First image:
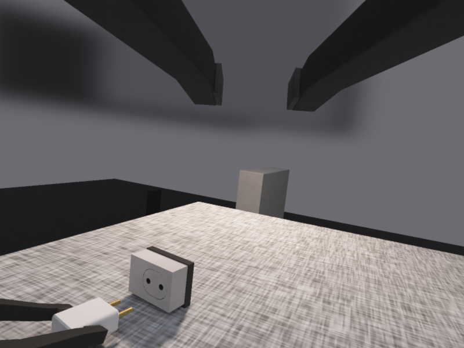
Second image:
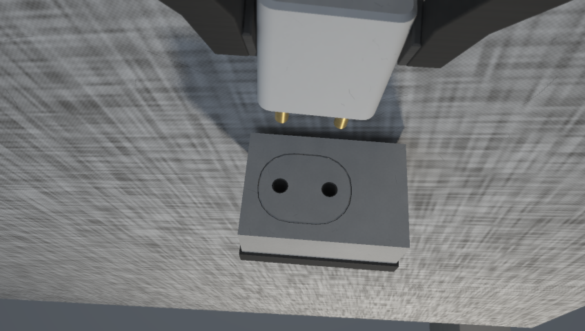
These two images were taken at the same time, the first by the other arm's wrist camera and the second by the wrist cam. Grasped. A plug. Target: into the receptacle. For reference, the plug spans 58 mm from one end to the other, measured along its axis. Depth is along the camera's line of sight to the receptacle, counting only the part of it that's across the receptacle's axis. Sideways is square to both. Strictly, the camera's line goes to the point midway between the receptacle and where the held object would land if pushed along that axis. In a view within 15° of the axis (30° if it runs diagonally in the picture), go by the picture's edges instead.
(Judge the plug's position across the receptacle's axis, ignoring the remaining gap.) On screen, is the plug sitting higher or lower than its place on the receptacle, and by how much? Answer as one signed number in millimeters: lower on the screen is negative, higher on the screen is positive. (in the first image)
-6.7 mm

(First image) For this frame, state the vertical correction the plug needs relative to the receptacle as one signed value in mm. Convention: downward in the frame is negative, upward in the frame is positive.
+6.7 mm

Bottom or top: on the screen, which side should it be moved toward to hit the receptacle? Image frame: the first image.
top

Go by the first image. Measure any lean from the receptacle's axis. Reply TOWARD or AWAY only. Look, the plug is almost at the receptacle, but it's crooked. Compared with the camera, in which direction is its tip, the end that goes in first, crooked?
TOWARD

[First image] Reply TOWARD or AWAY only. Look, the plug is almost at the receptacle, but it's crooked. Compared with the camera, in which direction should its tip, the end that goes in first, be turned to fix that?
AWAY

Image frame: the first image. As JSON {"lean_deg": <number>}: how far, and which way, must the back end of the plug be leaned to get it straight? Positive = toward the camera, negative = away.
{"lean_deg": 2}

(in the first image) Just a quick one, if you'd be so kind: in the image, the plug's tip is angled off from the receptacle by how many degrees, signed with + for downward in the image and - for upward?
+2°

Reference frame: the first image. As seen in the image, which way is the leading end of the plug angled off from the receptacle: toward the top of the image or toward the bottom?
bottom

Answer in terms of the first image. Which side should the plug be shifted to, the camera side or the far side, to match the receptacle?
The camera side, 4.7 mm.
